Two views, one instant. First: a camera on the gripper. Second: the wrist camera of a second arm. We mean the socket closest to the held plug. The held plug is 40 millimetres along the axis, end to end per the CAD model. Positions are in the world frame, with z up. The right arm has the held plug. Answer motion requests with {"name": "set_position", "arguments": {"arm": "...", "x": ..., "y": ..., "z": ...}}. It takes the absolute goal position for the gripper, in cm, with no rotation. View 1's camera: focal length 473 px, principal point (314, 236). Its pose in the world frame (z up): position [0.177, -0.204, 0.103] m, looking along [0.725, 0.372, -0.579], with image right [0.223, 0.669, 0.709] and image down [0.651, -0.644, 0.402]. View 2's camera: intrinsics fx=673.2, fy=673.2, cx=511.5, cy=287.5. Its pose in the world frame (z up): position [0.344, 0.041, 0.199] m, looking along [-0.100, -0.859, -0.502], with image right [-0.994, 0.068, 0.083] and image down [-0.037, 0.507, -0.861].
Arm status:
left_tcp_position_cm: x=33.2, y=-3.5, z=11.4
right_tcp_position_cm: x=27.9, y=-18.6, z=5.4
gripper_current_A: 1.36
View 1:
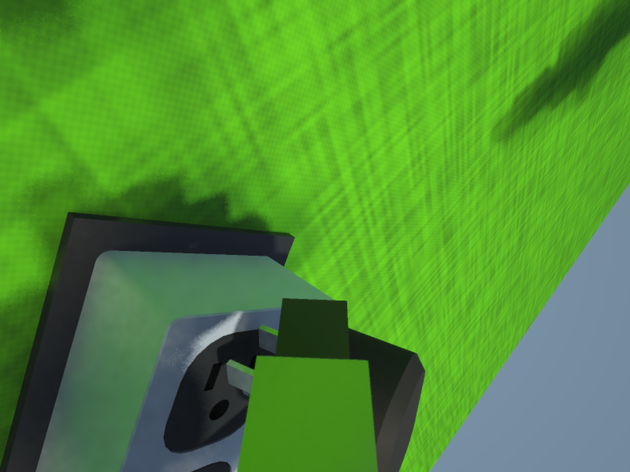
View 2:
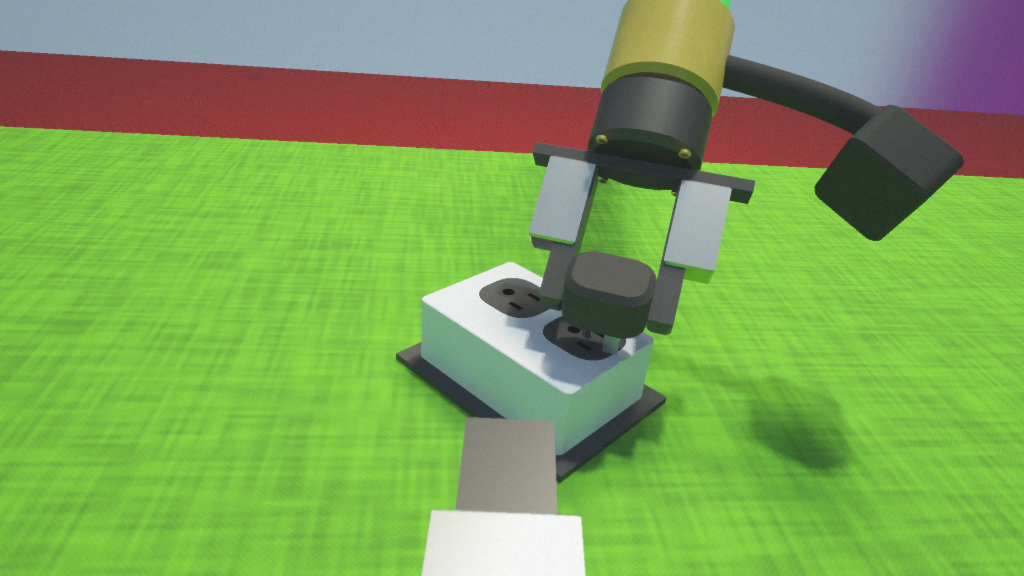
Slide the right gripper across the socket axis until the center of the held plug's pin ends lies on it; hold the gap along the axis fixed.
{"name": "set_position", "arguments": {"arm": "right", "x": 28.5, "y": -19.2, "z": 5.4}}
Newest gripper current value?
1.36 A
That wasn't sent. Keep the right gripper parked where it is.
{"name": "set_position", "arguments": {"arm": "right", "x": 27.9, "y": -18.6, "z": 5.4}}
